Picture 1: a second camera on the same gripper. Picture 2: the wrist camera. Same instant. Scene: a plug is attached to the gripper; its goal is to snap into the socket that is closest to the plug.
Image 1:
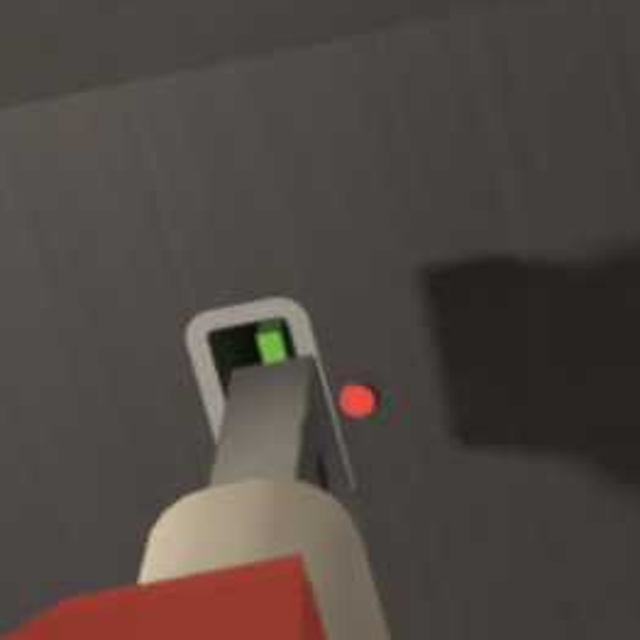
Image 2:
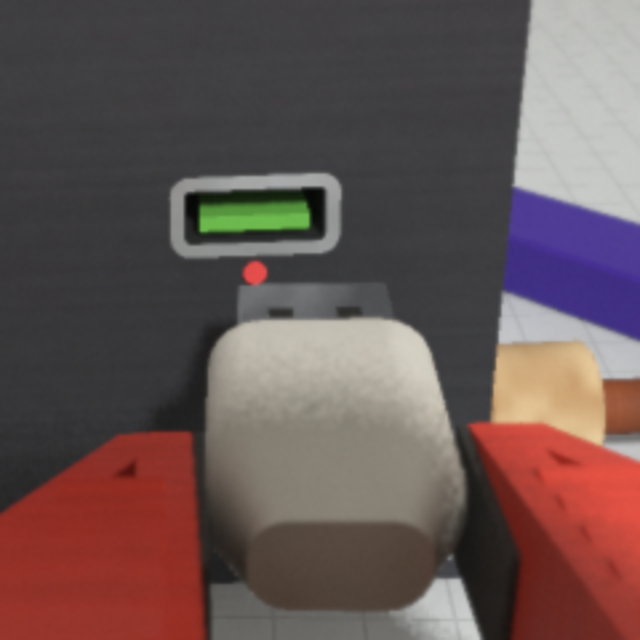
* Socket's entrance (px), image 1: [271, 414]
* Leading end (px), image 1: [301, 455]
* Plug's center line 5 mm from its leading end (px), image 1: [292, 518]
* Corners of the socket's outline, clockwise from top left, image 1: [204, 330], [286, 314], [336, 495], [256, 511]
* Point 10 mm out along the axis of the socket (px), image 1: [248, 520]
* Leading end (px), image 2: [310, 307]
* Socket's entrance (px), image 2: [255, 216]
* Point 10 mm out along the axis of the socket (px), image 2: [262, 259]
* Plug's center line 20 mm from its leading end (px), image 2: [324, 428]
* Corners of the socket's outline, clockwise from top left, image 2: [183, 191], [327, 186], [325, 240], [184, 245]
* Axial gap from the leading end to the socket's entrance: 11.0 mm
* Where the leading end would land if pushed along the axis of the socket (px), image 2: [298, 257]
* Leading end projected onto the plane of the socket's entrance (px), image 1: [321, 344]
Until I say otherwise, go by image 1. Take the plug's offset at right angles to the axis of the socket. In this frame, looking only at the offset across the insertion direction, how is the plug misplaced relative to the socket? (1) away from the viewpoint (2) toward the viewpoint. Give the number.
2
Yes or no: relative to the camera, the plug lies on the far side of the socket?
No
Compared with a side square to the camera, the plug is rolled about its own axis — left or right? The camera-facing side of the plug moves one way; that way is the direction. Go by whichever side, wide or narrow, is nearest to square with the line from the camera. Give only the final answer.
Left
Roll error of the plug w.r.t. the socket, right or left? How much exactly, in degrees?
0 degrees
